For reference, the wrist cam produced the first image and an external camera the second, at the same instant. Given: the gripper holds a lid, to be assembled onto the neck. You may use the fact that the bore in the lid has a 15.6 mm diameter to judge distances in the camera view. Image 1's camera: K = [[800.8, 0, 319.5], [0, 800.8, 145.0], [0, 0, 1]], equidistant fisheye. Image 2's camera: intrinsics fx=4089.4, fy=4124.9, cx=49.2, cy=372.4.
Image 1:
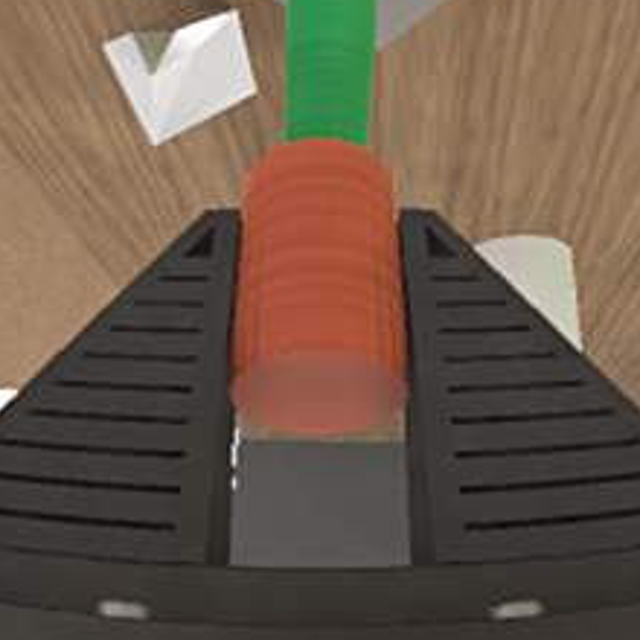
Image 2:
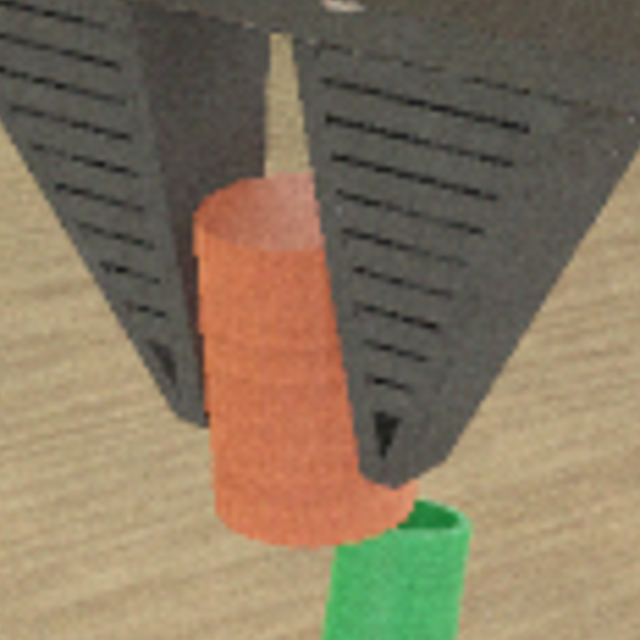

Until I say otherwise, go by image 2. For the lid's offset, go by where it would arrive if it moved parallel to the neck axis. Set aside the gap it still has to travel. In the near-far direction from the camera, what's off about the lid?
It's too near the camera.

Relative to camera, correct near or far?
Far

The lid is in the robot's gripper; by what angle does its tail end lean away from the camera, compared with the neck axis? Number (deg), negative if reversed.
-10

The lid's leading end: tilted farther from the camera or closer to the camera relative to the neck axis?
Farther

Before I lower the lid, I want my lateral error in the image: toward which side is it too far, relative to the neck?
The left.

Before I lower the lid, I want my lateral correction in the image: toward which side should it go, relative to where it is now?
The right.
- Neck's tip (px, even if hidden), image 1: (323, 217)
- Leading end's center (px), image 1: (319, 190)
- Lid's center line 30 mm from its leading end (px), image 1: (319, 385)
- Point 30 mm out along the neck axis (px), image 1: (315, 405)
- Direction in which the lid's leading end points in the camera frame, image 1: [0.00, -0.70, 0.71]
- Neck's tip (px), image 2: (406, 514)
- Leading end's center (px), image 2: (315, 502)
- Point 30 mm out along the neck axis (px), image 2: (446, 233)
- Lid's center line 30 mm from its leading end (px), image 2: (298, 225)
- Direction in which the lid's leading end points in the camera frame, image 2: [0.08, 0.91, 0.41]
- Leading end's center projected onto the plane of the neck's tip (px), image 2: (310, 538)
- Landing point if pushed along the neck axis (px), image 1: (320, 166)

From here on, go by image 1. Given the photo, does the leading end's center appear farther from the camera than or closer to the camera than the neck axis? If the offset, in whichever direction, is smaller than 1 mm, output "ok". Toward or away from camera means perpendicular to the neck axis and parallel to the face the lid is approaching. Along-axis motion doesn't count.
Closer

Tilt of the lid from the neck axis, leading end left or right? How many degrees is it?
Left, 2°

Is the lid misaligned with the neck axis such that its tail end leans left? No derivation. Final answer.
No
